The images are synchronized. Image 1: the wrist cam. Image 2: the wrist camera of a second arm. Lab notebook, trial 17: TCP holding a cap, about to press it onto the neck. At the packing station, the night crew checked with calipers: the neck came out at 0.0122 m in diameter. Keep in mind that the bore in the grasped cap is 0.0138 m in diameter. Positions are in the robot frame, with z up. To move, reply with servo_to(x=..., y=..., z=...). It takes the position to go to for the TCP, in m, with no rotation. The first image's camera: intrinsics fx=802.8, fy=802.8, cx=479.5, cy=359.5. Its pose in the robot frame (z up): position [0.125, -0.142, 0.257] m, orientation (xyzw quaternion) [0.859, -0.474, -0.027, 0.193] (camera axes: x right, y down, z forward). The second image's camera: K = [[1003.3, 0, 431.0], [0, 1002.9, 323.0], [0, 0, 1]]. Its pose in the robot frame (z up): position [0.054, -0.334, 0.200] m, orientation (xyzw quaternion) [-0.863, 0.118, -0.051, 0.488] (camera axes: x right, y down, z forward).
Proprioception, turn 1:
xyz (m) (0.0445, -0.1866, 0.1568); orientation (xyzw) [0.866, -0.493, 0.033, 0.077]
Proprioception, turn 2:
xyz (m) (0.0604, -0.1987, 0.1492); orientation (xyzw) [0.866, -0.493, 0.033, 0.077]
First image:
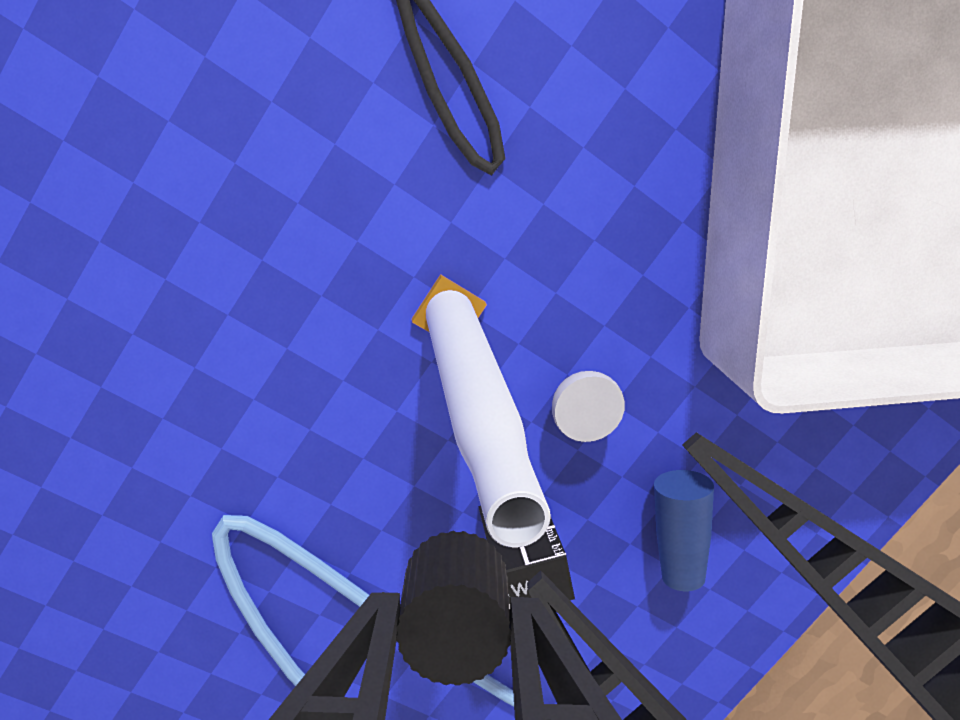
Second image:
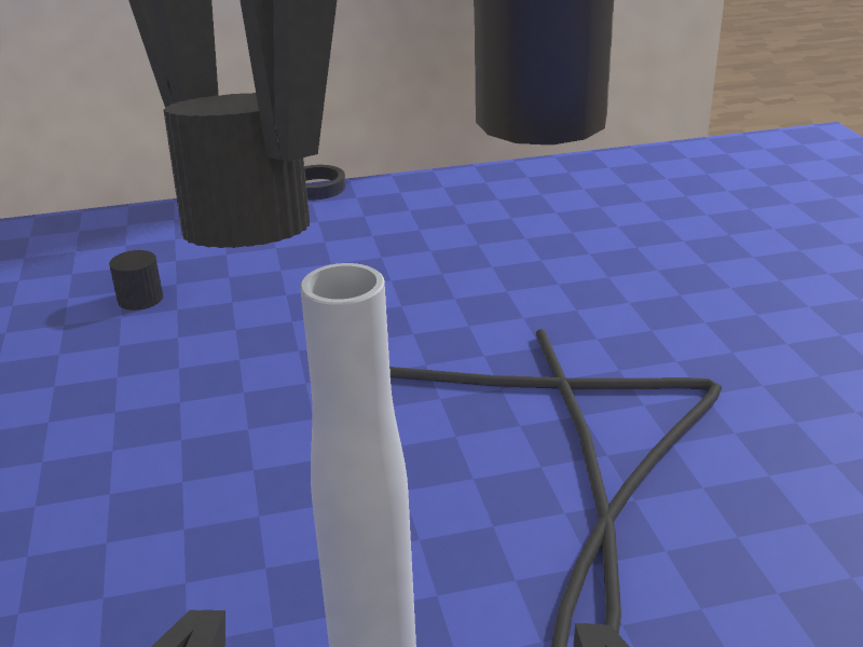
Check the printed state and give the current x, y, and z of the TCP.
(0.0604, -0.1987, 0.1492)
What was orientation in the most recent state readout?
[0.866, -0.493, 0.033, 0.077]
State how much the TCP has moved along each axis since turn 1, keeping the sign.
(0.0159, -0.0121, -0.0076)
